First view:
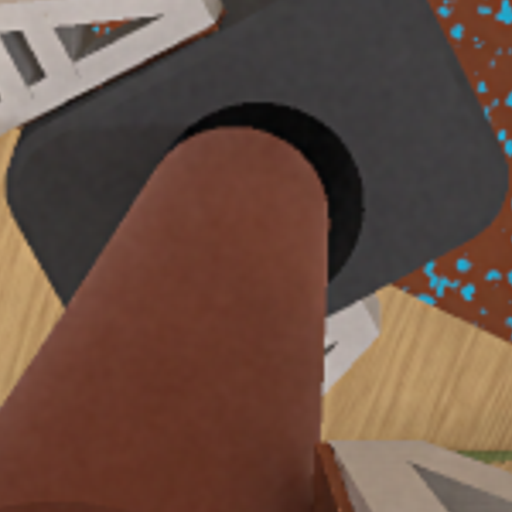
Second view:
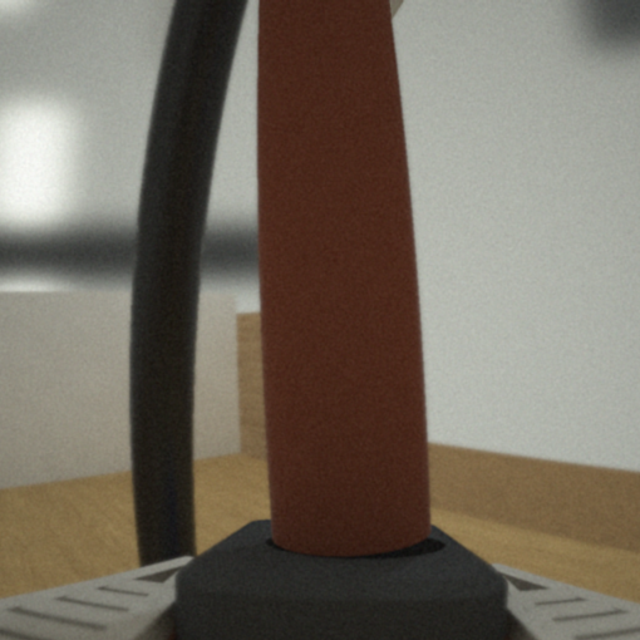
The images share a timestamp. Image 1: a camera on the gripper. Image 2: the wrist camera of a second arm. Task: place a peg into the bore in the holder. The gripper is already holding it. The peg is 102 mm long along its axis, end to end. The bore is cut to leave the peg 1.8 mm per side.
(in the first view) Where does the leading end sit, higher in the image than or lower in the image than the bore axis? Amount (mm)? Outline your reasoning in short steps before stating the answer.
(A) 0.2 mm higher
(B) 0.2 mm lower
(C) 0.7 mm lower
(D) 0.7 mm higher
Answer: Leading end at (234, 219), bore at (256, 208)
Gap along the axis ≈ 1.9 mm
Pushed straight in, it lands at (233, 215)
Its miss has a component of 6.1 px down in the image
Scale that way ≈ 8.53 px/mm
Offset = 6.1 / 8.53 = 0.7 mm
So: C
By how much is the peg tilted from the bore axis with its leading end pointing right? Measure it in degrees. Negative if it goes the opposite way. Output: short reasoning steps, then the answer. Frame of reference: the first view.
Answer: Leading end at (234, 219)
50 mm back along its center line: (190, 358)
If it were straight, that would be at (281, 363)
The difference has a component of 90.5 px left
At about 12.6 px/mm, that's 90.5 / 12.6 = 7.2 mm
Its tail end leans asin(7.2 / 50) = 8° that way, so its leading end points right
So: 8
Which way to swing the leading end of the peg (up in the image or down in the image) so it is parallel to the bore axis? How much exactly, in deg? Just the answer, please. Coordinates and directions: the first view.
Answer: 0°
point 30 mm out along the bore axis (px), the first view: (285, 280)
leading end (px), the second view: (351, 532)
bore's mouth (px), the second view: (355, 543)
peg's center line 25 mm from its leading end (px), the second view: (341, 344)
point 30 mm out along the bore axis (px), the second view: (359, 330)
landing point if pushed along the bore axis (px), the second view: (351, 546)
